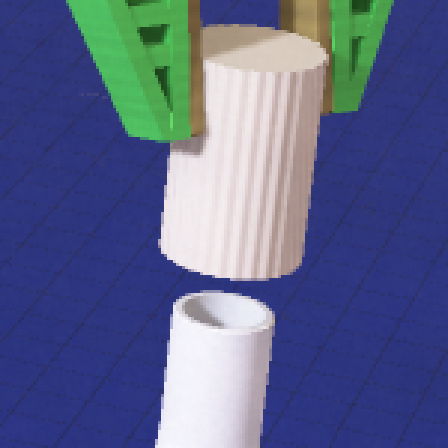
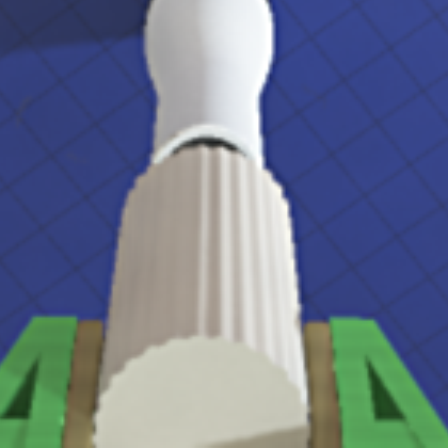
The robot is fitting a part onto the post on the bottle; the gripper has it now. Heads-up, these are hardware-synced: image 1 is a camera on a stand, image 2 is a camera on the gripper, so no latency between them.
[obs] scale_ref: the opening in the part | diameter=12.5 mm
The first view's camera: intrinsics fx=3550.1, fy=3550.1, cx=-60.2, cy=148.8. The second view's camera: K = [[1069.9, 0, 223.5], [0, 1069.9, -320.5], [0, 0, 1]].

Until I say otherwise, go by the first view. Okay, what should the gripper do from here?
It's lined up and straight, so push it straight on.
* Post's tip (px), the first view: (224, 310)
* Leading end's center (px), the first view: (230, 251)
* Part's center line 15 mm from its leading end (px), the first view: (244, 132)
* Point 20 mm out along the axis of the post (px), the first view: (242, 153)
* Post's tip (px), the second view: (206, 179)
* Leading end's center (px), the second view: (205, 224)
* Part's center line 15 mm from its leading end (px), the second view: (203, 334)
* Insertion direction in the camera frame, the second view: [-0.01, -0.13, 0.99]
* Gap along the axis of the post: 0.0075 m
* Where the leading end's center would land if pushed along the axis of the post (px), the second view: (206, 179)
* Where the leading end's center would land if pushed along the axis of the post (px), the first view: (224, 310)
